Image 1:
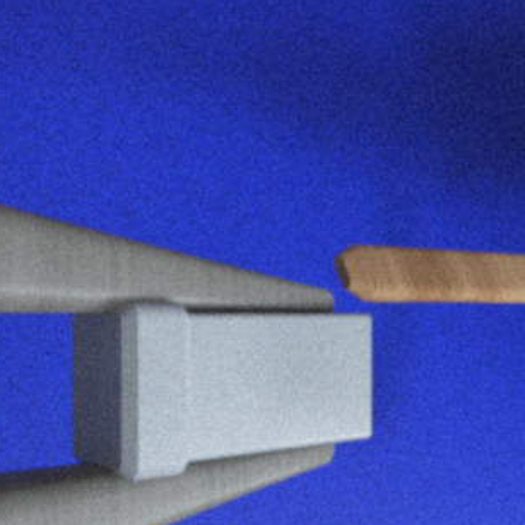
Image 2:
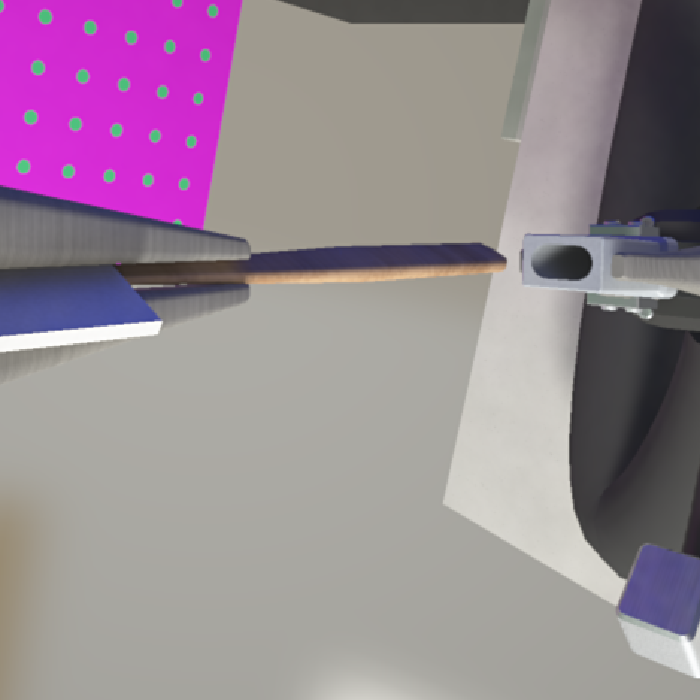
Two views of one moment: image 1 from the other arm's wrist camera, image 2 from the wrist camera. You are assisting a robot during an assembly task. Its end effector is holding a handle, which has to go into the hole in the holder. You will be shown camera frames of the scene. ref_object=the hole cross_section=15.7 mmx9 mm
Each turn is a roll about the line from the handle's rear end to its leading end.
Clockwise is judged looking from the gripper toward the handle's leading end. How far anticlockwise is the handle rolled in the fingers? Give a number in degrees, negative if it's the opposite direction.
-29
